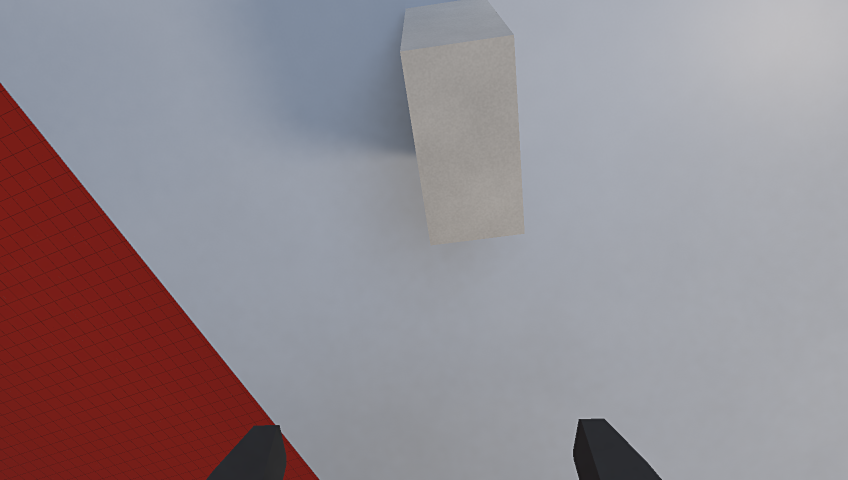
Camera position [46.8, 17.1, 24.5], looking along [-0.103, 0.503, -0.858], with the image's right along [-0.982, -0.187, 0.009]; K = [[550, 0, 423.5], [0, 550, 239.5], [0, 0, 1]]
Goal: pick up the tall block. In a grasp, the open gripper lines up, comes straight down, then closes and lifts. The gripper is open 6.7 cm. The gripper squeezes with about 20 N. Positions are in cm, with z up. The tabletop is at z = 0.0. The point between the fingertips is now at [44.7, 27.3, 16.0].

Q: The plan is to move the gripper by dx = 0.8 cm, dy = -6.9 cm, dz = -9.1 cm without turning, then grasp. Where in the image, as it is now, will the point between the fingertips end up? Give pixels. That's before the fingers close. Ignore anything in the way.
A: [440, 41]

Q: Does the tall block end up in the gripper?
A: Yes.

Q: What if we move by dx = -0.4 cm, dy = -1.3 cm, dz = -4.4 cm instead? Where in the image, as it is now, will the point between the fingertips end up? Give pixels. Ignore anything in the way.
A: [450, 281]

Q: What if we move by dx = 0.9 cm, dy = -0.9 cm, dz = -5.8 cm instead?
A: [403, 261]

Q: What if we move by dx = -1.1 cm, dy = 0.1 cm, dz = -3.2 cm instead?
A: [466, 354]
